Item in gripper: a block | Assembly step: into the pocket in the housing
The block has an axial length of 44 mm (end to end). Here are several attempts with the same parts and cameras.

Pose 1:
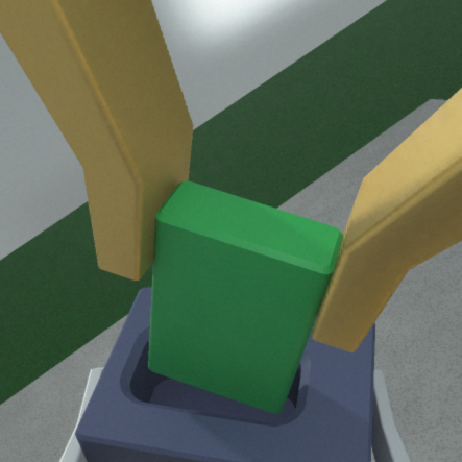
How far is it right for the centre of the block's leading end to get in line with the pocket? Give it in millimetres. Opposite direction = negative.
-1.0
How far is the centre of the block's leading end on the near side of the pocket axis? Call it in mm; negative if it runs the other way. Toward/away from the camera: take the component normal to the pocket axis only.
2.6
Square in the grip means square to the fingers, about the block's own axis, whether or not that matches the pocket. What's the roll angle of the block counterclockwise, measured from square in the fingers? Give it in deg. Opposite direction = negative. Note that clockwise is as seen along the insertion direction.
0.0
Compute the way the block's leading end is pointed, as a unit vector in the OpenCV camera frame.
[-0.17, 0.69, 0.71]
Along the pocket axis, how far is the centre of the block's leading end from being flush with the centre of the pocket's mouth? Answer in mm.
2.5 mm

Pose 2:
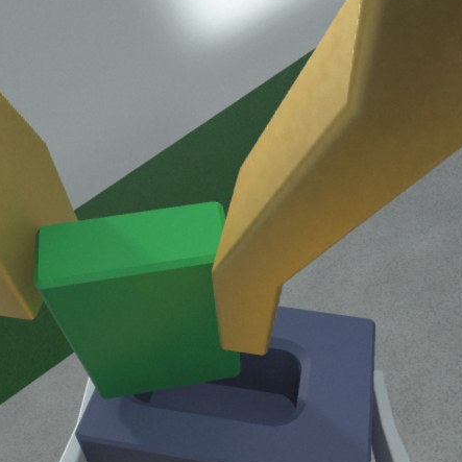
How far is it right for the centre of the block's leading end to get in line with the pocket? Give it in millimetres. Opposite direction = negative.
10.8
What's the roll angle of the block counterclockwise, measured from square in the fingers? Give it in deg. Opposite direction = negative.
20.9
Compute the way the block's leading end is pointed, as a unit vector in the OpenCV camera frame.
[0.01, 0.55, 0.84]
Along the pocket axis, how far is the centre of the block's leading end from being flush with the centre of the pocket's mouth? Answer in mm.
3.6 mm

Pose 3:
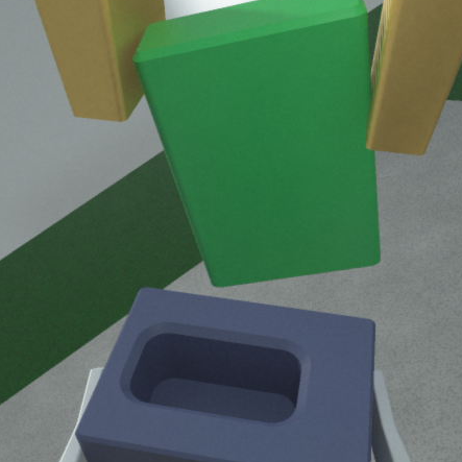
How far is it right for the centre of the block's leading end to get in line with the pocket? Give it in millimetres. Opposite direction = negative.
-15.8
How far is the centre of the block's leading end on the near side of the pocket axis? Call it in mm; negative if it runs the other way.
-1.8
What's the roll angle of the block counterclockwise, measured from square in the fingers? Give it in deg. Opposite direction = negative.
9.2
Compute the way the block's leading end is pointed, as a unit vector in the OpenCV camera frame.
[0.20, 0.70, 0.69]
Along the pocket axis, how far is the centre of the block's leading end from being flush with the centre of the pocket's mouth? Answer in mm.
34.7 mm

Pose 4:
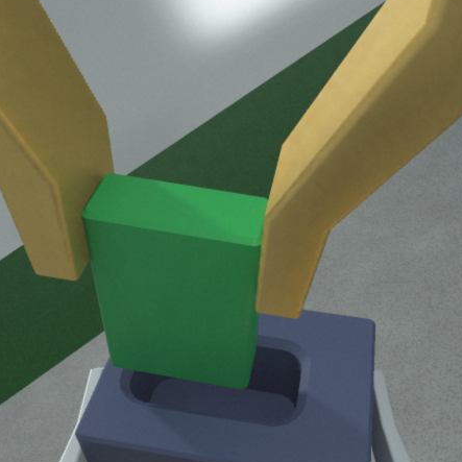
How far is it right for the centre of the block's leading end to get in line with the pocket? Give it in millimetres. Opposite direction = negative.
7.2
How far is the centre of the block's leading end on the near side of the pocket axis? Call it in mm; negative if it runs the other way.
-1.8
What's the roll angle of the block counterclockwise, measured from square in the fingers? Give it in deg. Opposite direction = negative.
0.0
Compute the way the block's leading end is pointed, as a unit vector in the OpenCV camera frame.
[-0.08, 0.67, 0.73]
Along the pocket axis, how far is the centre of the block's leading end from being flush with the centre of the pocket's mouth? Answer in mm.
3.8 mm

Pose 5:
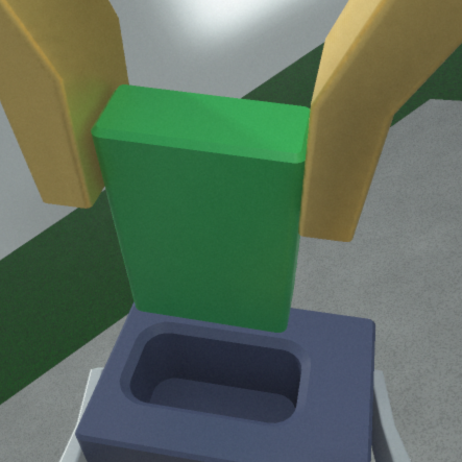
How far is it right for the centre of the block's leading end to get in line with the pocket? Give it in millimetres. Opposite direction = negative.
-0.6
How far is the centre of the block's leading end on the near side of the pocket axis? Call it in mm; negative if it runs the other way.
-2.6
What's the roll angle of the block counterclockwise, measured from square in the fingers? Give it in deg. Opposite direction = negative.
-0.1
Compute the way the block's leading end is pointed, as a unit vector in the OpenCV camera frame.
[-0.02, 0.60, 0.80]
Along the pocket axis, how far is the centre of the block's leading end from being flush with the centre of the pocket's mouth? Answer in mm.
21.5 mm

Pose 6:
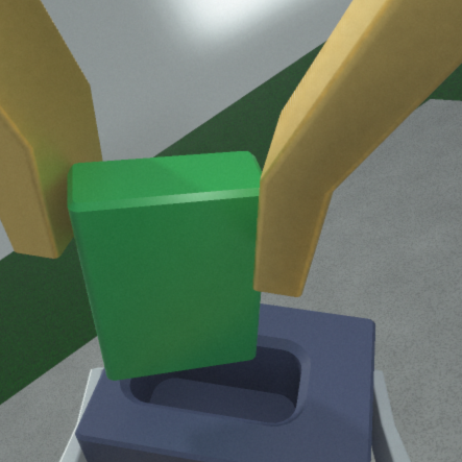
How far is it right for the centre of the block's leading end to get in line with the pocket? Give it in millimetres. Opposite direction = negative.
7.9
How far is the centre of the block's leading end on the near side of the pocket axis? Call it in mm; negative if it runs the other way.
1.2
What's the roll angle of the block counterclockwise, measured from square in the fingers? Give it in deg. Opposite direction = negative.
23.3
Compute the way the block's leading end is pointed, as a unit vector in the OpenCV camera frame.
[-0.06, 0.70, 0.71]
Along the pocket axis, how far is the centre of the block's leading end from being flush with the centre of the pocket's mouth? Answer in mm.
10.7 mm

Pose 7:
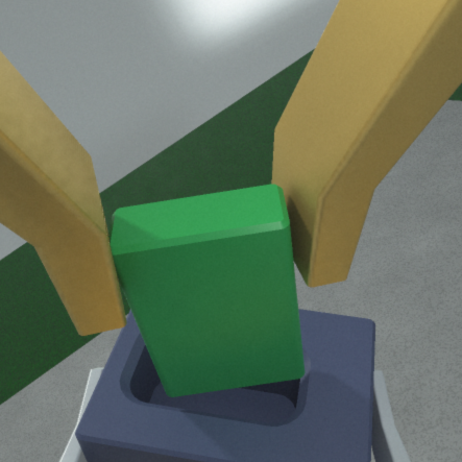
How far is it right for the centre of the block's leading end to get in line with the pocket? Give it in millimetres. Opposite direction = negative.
-4.1
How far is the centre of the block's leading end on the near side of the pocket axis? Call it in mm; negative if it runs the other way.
1.2
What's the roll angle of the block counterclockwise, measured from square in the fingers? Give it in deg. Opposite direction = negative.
-12.6
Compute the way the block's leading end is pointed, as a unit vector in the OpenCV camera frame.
[0.12, 0.69, 0.71]
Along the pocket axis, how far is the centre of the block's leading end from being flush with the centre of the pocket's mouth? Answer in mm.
2.5 mm

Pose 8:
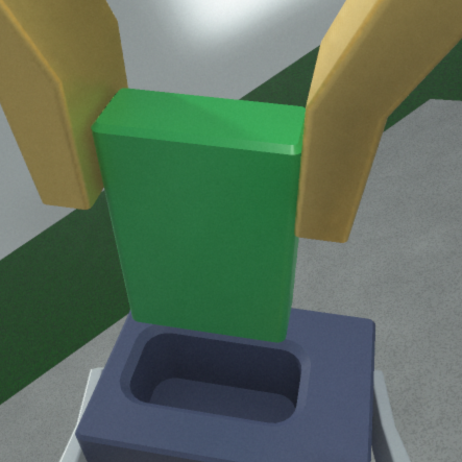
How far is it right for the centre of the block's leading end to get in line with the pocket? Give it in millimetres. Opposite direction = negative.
0.0
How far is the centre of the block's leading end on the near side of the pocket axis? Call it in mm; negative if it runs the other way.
0.0
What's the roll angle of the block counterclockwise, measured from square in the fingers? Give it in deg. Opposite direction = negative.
0.0
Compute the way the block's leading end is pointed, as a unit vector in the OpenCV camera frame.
[-0.02, 0.68, 0.74]
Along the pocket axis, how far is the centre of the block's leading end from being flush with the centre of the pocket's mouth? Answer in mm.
20.8 mm
